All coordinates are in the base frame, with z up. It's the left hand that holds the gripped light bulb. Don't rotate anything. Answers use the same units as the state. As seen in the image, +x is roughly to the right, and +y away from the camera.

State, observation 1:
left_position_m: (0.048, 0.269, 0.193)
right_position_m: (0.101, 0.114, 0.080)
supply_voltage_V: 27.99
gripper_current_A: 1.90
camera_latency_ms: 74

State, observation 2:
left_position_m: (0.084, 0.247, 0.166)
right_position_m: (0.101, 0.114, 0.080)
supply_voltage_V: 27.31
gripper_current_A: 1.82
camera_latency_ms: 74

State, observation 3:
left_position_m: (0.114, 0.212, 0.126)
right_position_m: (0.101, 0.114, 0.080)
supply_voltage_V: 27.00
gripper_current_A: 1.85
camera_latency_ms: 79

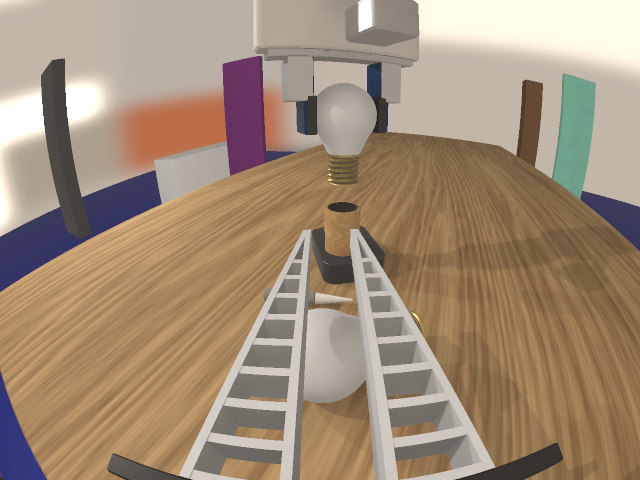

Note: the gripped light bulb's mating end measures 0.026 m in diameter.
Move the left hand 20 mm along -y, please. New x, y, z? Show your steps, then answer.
Now at (0.114, 0.212, 0.126)
Move by (0.000, -0.020, 0.000)
x: 0.114 + 0.000 = 0.114
y: 0.212 - 0.020 = 0.192
z: 0.126 + 0.000 = 0.126
=> (0.114, 0.192, 0.126)
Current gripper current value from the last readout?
1.85 A
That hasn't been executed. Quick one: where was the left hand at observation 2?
(0.084, 0.247, 0.166)
